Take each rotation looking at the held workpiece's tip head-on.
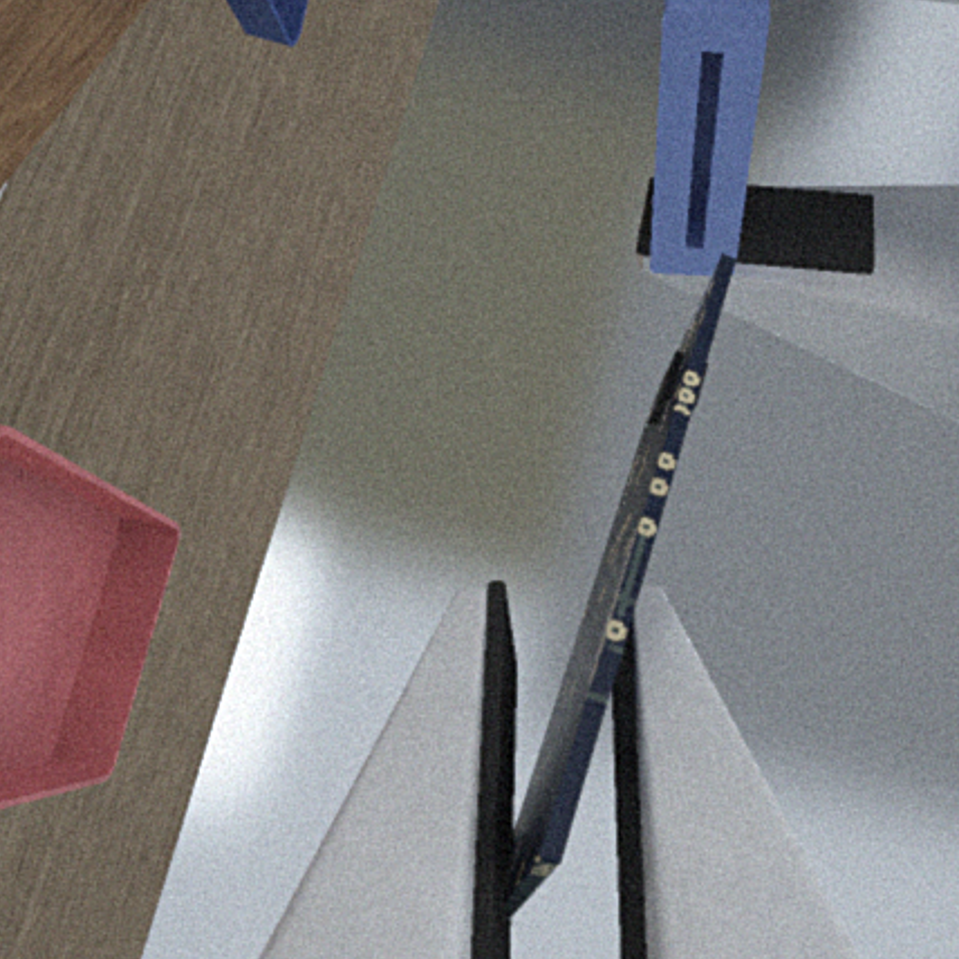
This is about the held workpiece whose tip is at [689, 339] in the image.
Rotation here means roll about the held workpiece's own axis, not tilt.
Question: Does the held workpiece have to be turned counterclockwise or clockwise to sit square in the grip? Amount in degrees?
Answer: Clockwise, 14.9 degrees
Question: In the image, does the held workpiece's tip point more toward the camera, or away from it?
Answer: Away
